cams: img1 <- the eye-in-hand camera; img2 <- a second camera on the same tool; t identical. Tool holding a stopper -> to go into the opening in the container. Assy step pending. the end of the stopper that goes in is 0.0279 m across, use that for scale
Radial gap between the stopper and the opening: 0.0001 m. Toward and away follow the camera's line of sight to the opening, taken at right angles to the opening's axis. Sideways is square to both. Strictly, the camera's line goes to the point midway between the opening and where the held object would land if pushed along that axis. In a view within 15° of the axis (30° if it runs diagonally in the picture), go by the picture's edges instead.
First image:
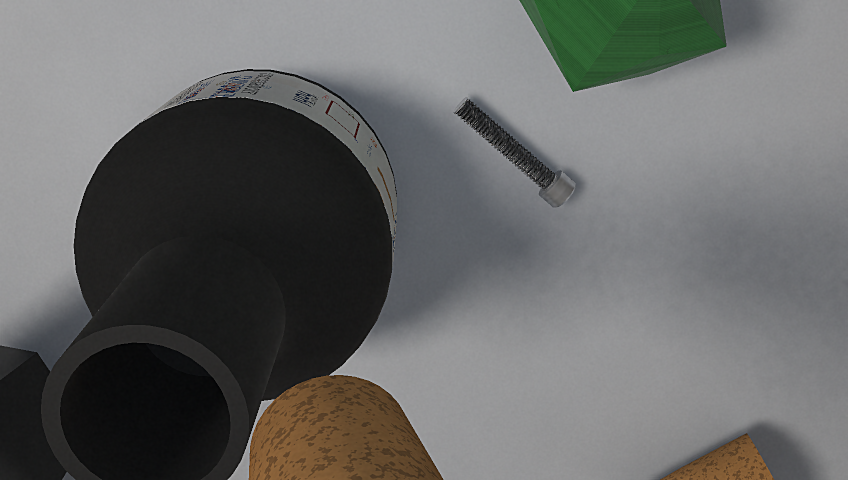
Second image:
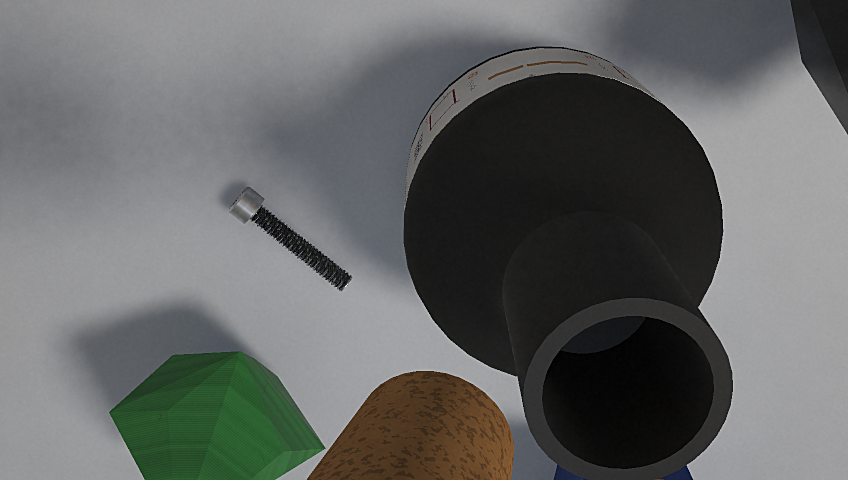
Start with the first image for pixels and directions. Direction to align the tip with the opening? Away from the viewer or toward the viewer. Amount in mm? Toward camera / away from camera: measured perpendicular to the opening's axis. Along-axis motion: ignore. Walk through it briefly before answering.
The first image: tip at (331, 448), opening at (145, 420)
The second image: tip at (433, 443), opening at (627, 394)
Let g be the gap along the axis, d the offset away from the first image's camera, and s the offset to the right in the first image
s ≈ 29.2 mm
In the first image it looks -8.2 mm out along the axis: 0.54 g + 0.83 d - 0.13 s = -8.2
In the second image it looks -3.3 mm out along the axis: 0.5 g - 0.62 d - 0.6 s = -3.3
Solving: g = 12.1 mm, d = -13.2 mm
So: 13.2 mm away
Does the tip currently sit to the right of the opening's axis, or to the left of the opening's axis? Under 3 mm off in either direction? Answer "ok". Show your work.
Tip at (331, 448), opening at (145, 420)
Gap along the axis ≈ 12.2 mm
Pushed straight in, it lands at (338, 410)
Its miss has a component of 178.0 px to the right
Scale that way ≈ 6.08 px/mm
Offset = 178.0 / 6.08 = 29.3 mm
So: Right
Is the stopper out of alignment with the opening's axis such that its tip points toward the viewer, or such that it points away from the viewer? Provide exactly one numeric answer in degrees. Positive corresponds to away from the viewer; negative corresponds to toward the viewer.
5
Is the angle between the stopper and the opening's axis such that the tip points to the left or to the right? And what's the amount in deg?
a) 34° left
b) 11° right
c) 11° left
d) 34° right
c
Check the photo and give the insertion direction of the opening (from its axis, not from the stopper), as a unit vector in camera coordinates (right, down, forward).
[0.00, -0.32, 0.95]
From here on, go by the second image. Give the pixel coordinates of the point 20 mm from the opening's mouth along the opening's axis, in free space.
(654, 460)
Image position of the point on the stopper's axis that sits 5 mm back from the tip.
(426, 461)
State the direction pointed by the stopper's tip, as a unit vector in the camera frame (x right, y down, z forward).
[0.21, -0.33, 0.92]
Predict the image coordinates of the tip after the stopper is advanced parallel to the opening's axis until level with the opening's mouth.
(432, 404)
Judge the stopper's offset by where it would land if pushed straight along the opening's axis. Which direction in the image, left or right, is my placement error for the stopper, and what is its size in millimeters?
Left, 31.6 mm
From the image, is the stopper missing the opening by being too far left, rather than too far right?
Yes
